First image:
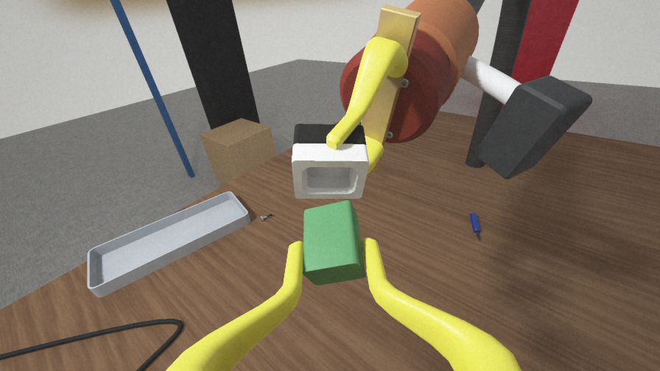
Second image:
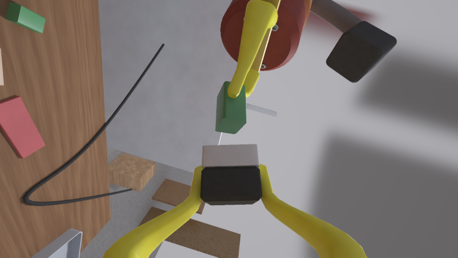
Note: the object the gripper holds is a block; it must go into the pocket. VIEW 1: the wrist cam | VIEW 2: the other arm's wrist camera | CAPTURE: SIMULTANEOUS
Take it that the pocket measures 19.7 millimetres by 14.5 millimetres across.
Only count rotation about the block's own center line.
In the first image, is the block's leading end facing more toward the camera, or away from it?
Away
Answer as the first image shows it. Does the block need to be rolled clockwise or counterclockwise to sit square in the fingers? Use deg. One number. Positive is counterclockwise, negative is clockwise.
-15.5
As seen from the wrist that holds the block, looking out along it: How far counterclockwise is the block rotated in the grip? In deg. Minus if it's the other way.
15.5
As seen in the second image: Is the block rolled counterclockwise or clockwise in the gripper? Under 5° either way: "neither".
Clockwise
